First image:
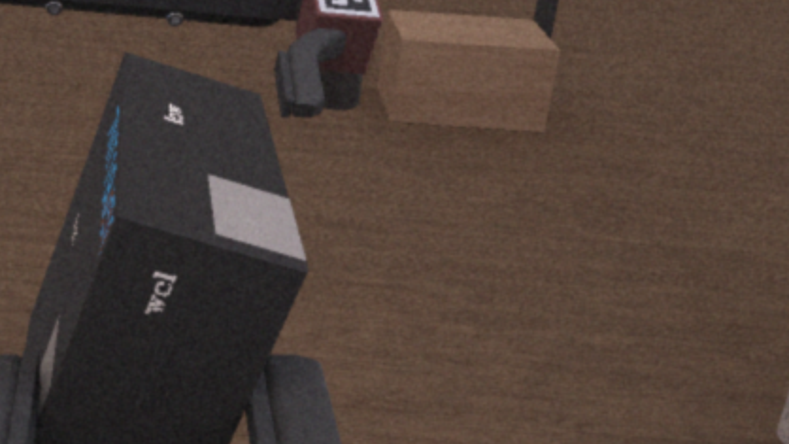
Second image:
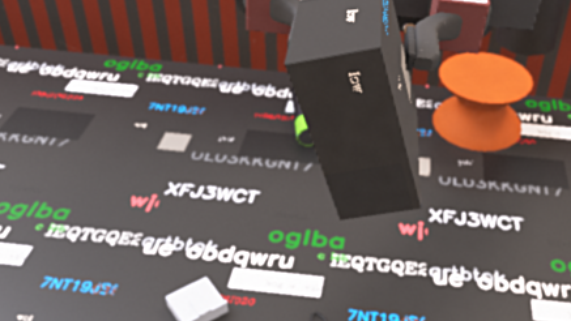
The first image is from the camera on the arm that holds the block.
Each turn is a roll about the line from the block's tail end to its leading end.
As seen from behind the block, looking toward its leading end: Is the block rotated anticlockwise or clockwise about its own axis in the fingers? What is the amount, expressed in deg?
clockwise, 19°
